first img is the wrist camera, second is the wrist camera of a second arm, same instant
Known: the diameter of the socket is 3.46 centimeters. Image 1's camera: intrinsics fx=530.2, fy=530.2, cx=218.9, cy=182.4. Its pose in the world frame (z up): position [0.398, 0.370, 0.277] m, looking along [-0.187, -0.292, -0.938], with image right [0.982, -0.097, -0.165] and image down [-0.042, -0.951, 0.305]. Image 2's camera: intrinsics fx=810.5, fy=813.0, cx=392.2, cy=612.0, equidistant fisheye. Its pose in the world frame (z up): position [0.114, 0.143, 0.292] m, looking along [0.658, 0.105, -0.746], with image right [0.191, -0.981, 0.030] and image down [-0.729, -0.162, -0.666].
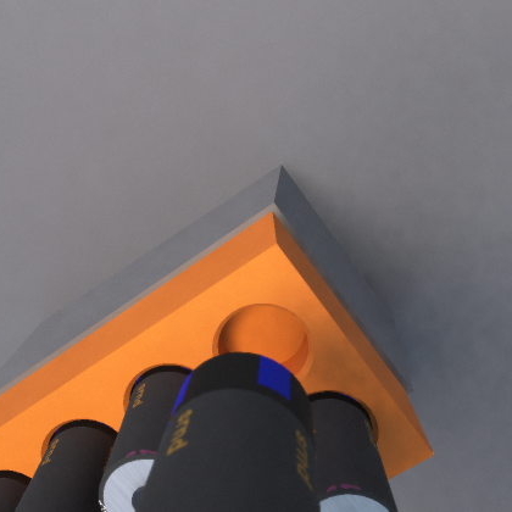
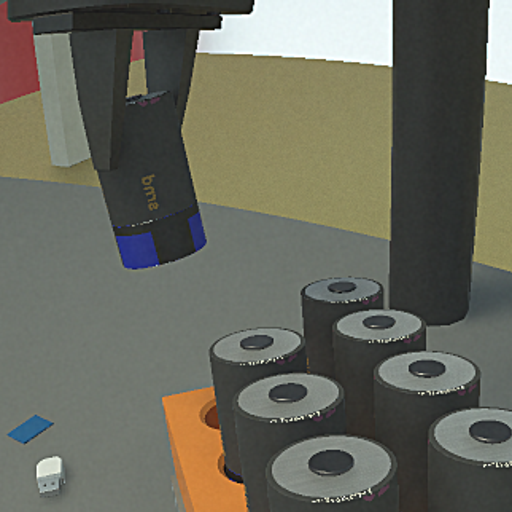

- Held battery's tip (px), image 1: (243, 415)
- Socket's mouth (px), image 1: (263, 350)
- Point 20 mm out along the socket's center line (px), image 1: (264, 381)
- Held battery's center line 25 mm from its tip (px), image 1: (233, 488)
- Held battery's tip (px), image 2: (164, 253)
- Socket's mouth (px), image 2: (245, 408)
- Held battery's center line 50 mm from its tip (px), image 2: (133, 129)
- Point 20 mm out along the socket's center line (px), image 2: (240, 364)
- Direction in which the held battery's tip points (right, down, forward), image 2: [0.13, 0.72, 0.68]
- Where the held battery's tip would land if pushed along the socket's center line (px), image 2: (188, 411)
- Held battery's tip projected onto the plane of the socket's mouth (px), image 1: (246, 292)
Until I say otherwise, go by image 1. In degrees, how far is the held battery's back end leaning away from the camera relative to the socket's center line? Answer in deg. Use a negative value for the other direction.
-6
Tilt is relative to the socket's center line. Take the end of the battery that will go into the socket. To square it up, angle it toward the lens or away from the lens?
Toward the lens
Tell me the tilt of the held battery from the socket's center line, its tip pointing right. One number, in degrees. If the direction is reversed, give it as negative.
4
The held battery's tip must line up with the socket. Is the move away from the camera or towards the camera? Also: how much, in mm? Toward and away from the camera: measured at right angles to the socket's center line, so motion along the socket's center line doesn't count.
Away, 23.6 mm
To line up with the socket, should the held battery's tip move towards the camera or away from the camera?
Away
